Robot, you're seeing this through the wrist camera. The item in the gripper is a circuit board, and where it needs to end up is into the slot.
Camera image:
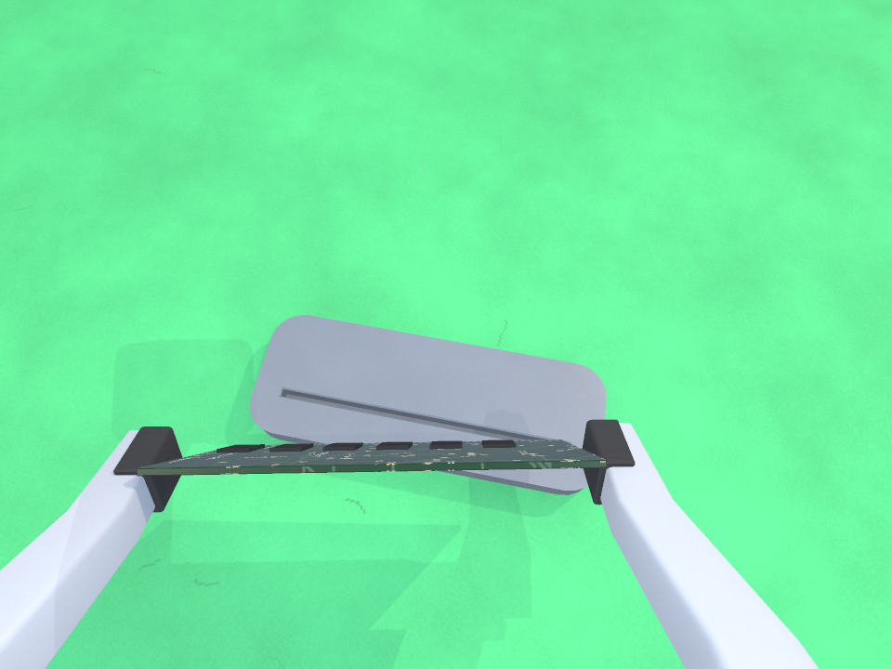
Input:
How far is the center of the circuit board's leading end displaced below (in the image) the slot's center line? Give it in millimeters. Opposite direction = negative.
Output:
13

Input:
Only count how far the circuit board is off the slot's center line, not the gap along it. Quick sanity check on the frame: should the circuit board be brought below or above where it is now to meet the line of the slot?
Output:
Above

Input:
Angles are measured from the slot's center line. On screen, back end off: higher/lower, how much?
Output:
Lower, 17.7°

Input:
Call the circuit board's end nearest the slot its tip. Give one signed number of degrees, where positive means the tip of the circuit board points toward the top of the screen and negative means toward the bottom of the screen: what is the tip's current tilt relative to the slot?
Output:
17.7

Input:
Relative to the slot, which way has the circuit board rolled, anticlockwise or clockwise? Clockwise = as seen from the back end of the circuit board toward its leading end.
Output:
anticlockwise

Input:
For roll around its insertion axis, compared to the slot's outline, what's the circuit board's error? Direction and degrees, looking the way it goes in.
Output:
Counterclockwise 11.9°

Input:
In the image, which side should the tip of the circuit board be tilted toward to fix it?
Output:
Left
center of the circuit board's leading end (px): (397, 445)
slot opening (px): (422, 419)
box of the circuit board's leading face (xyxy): [243, 439, 552, 450]
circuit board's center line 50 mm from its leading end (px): (372, 466)
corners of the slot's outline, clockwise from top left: (287, 389), (564, 442), (563, 449), (285, 396)
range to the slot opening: 19.6 cm
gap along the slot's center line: 17 mm
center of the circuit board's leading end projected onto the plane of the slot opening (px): (401, 457)
